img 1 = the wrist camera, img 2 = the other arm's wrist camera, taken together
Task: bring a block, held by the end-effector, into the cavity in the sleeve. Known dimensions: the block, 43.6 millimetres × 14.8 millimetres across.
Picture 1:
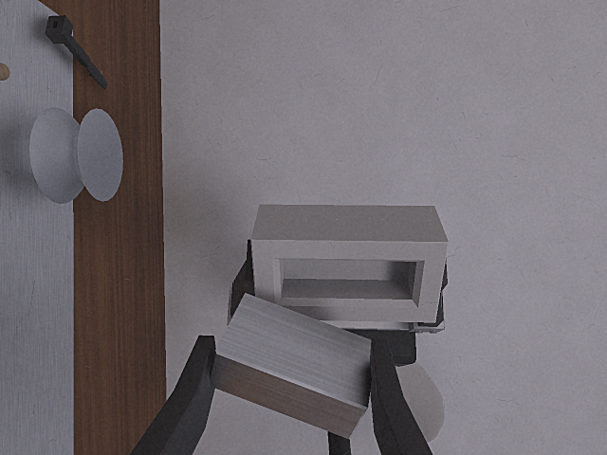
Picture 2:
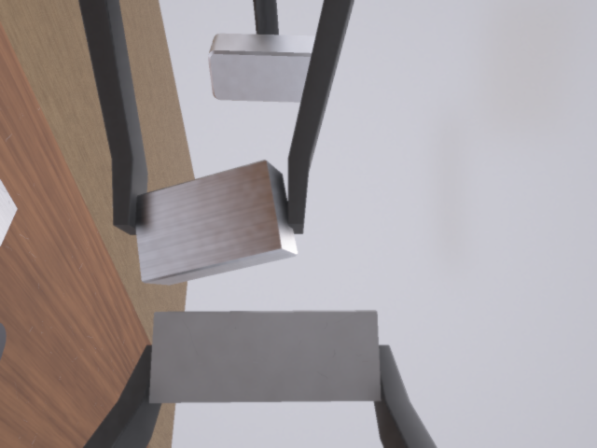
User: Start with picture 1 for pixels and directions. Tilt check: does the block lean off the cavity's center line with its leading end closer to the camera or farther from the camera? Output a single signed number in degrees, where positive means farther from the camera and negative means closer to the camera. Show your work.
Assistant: Leading end at x=304, y=332
20 mm back along its center line: x=289, y=378
If it were straight, that would be at x=301, y=380
The difference has a component of 0.6 px closer to the camera
At about 2.46 px/mm, that's 0.6 / 2.46 = 0.2 mm
Its rear end leans asin(0.2 / 20) = 1° that way, so its leading end points farther from the camera
=> 1

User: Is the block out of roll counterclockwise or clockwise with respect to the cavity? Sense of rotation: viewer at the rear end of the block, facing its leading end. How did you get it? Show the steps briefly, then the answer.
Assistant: Across its leading end, its midline runs from x=242, y=309 to x=366, y=355
Matched to the cavity, that would run from x=241, y=323 to x=370, y=341
So it's rolled about 17° clockwise
=> Clockwise

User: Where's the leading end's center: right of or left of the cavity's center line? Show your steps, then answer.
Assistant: Leading end at x=304, y=332, cavity at x=347, y=283
Gap along the axis ≈ 12.2 mm
Pushed straight in, it lands at x=305, y=307
Its miss has a component of 41.1 px left
Scale that way ≈ 2.99 px/mm
Offset = 41.1 / 2.99 = 13.7 mm
=> Left

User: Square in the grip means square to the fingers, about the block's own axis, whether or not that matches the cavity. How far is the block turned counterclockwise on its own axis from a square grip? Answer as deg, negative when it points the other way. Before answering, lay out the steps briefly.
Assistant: Across its leading end, its midline runs from x=242, y=309 to x=366, y=355
Square in the fingers, that would run from x=241, y=323 to x=370, y=341
So it's rolled about 17° clockwise
=> -17

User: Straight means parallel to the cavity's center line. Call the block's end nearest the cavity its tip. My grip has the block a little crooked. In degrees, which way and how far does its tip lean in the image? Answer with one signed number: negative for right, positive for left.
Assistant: -10°

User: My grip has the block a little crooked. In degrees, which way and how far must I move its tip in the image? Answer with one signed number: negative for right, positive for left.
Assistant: 10°

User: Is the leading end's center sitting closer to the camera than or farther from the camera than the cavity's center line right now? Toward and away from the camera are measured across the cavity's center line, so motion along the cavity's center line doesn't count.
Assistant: Farther

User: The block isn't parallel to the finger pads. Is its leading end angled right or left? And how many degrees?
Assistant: Right, 10°
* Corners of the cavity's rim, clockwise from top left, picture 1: x=278, y=263, x=417, y=265, x=412, y=303, x=280, y=301
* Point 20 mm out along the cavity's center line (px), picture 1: x=349, y=324
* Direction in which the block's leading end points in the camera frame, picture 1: [0.21, -0.49, 0.84]
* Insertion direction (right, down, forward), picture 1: [0.04, -0.51, 0.86]
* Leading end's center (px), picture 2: x=220, y=269
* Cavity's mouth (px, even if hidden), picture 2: x=268, y=312
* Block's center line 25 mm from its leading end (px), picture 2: x=208, y=189
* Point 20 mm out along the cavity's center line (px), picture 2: x=269, y=248
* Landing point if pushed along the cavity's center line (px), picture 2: x=219, y=311

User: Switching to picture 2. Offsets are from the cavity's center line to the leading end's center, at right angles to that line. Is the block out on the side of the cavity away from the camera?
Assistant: No

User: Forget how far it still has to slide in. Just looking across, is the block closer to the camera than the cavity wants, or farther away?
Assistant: closer
